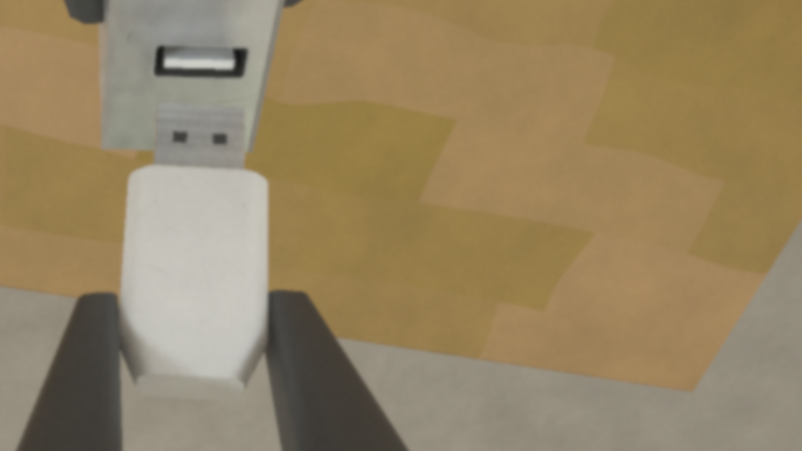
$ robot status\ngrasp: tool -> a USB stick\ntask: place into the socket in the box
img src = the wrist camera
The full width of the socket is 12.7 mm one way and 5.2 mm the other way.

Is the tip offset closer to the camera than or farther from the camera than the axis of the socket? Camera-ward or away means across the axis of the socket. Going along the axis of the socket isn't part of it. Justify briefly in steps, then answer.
Tip at (199, 114), socket at (200, 62)
Gap along the axis ≈ 6.4 mm
Pushed straight in, it lands at (196, 84)
Its miss has a component of 21.6 px farther from the camera
Scale that way ≈ 5.77 px/mm
Offset = 21.6 / 5.77 = 3.7 mm
Final answer: farther
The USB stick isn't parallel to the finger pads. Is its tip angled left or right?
right
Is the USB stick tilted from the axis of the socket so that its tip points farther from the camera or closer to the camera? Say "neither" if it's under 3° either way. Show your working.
If it were straight, the USB stick would be seen about 41° from end-on
It's seen about 52° from end-on
Its tail end leans 52 - 41 = 11° farther from the camera, so its tip points closer to the camera
Final answer: closer
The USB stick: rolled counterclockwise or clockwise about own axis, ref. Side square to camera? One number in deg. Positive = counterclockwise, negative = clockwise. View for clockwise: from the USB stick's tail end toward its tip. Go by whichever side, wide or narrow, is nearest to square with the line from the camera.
-3
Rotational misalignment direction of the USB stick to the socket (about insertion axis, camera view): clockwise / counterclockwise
counterclockwise
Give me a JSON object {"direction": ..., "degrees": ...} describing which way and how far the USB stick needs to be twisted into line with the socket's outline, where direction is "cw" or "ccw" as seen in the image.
{"direction": "cw", "degrees": 3}
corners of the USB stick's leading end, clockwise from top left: (156, 101), (245, 106), (241, 126), (155, 122)
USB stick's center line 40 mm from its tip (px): (189, 380)
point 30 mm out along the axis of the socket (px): (218, 218)
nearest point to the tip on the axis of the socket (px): (203, 92)
